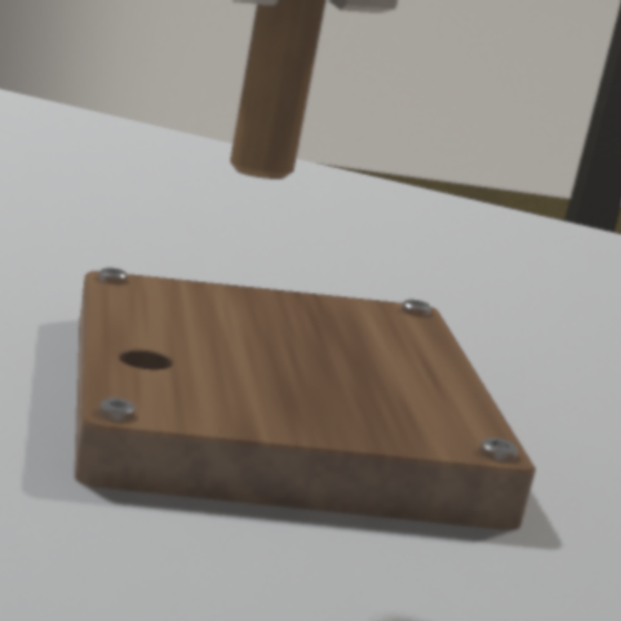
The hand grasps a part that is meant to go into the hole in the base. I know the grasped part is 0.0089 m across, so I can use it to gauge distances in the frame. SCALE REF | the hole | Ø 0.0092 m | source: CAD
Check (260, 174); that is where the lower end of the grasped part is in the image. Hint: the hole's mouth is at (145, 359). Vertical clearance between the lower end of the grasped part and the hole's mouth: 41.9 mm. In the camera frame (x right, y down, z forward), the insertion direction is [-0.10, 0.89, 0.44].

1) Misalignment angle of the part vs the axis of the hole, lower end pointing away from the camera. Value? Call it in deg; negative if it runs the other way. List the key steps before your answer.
If it were straight, the part would be seen about 77° from end-on
It's seen about 81° from end-on
Its back end leans 81 - 77 = 4° further from the camera, so its lower end points nearer to the camera
Answer: -4

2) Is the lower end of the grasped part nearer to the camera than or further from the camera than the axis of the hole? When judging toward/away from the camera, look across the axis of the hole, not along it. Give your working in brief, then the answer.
Lower end at (260, 174), hole at (145, 359)
Gap along the axis ≈ 41.9 mm
Pushed straight in, it lands at (214, 453)
Its miss has a component of 82.8 px nearer to the camera
Scale that way ≈ 2.34 px/mm
Offset = 82.8 / 2.34 = 35.4 mm
Answer: nearer

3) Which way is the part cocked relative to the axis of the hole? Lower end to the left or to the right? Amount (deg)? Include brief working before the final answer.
Lower end at (260, 174)
20 mm back along its center line: (287, 22)
If it were straight, that would be at (285, 23)
The difference has a component of 2.6 px to the right
At about 7.69 px/mm, that's 2.6 / 7.69 = 0.3 mm
Its back end leans asin(0.3 / 20) = 1° that way, so its lower end points to the left
Answer: left, 1 degree
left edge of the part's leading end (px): (236, 170)
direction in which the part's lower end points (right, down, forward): [-0.12, 0.92, 0.37]
